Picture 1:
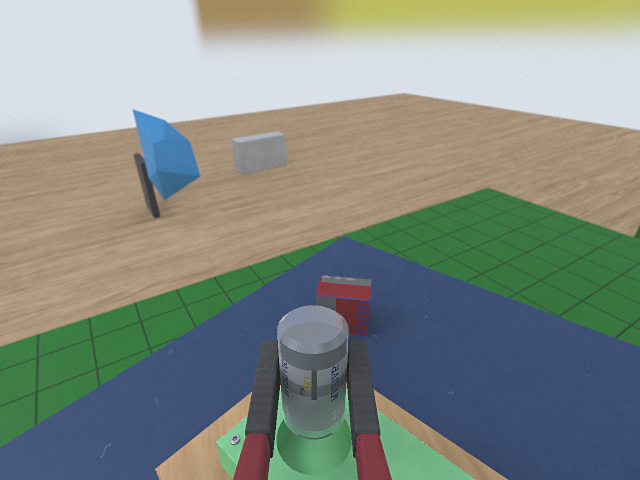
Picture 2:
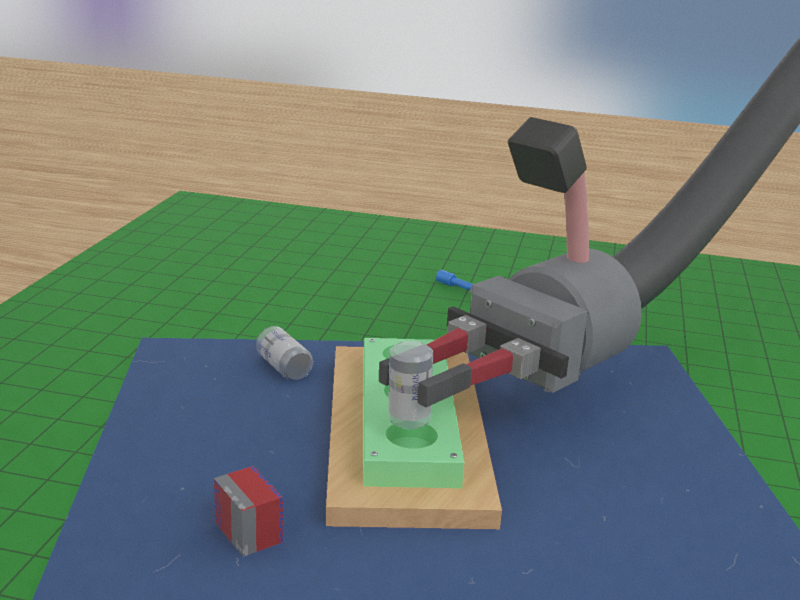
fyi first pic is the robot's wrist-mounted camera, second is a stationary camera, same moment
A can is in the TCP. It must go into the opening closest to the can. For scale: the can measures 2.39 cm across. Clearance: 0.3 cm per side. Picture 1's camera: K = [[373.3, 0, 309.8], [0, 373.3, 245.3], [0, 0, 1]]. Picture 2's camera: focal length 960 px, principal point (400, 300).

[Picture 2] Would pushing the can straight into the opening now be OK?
Yes. It's lined up and straight, so push it straight in.
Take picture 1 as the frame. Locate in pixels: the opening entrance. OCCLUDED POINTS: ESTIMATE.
(314, 436)
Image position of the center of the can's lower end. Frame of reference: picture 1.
(313, 414)
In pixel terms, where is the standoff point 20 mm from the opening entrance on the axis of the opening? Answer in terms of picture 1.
(313, 403)
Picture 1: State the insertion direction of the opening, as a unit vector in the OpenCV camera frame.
[0.02, 0.87, 0.50]
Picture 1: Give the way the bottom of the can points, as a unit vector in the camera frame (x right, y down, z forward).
[0.01, 0.88, 0.47]
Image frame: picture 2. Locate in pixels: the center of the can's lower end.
(409, 419)
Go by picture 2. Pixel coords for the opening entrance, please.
(411, 434)
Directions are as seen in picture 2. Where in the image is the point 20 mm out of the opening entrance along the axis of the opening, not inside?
(413, 403)
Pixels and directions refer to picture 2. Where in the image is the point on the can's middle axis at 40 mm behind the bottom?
(411, 357)
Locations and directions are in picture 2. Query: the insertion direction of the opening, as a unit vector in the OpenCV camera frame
[-0.05, 0.92, 0.40]
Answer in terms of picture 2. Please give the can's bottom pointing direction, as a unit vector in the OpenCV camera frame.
[-0.02, 0.91, 0.42]
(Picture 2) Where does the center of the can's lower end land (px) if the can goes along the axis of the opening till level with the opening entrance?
(408, 435)
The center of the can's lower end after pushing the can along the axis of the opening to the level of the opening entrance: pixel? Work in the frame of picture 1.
(314, 431)
